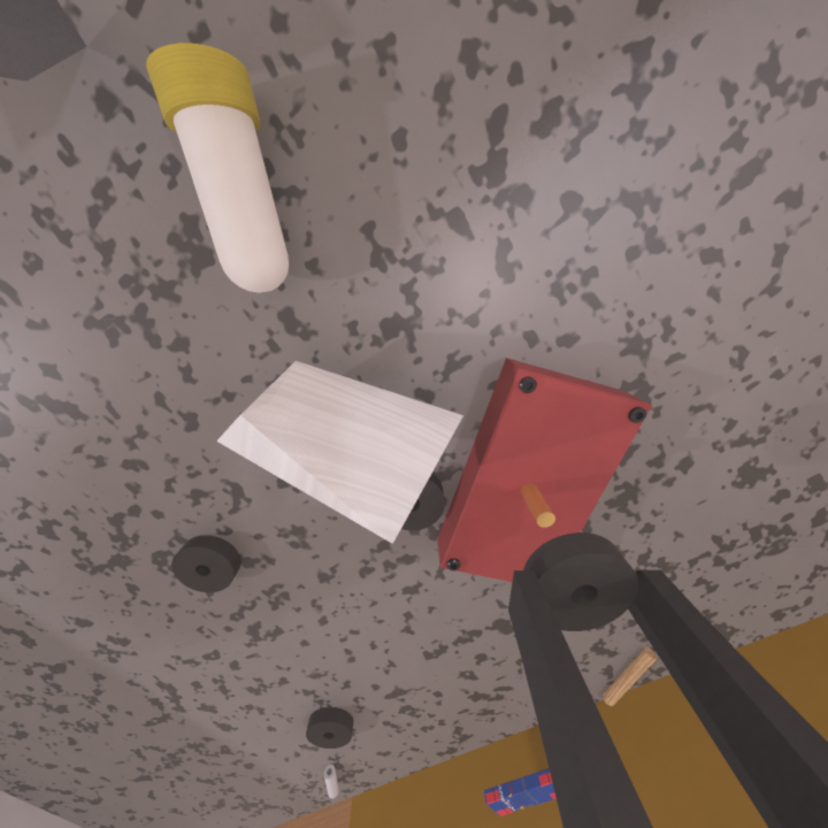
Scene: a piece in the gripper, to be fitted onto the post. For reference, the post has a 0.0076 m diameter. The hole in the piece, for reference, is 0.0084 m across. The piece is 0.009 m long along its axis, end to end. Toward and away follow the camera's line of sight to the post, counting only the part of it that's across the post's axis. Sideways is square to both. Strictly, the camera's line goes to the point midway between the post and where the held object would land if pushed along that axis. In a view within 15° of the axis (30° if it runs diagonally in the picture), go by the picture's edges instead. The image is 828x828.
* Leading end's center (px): (571, 571)
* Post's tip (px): (546, 519)
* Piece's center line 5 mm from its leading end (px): (578, 583)
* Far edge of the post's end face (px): (549, 526)
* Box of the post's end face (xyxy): [536, 512, 555, 527]
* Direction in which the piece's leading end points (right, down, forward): [-0.01, -0.36, 0.93]
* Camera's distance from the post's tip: 15.4 cm
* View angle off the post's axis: 44 degrees

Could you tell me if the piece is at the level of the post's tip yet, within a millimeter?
No
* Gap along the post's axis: 23.9 mm
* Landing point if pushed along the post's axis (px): (545, 524)
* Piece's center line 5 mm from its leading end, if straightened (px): (578, 583)

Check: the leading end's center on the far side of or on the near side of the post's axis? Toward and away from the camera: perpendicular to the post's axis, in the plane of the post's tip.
Far side

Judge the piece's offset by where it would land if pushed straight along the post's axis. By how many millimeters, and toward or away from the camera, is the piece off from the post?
2.3 mm away from the camera.
